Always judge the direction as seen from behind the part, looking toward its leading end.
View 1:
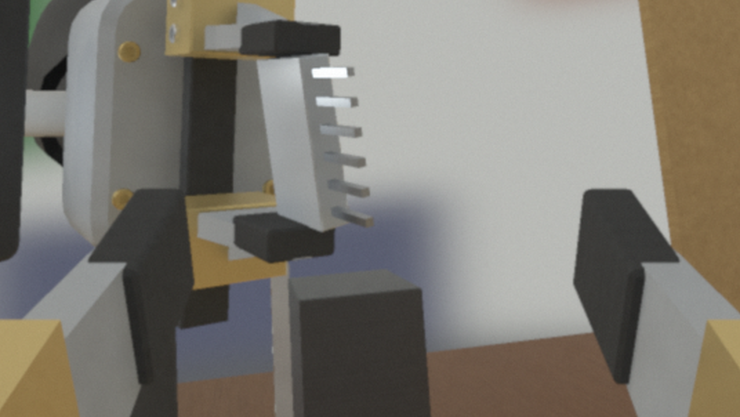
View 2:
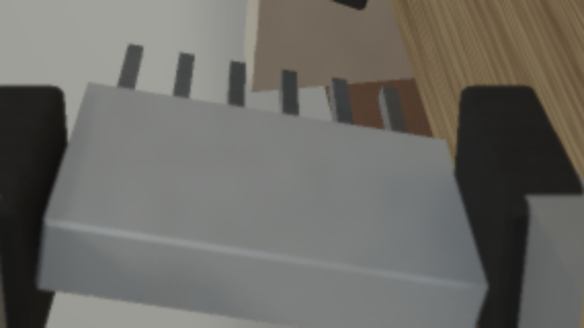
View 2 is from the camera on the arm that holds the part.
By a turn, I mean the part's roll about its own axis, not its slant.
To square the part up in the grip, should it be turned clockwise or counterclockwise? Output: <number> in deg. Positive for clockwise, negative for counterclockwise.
-10.6

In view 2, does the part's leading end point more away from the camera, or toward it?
away

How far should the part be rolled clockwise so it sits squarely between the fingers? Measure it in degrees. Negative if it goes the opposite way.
-10.6
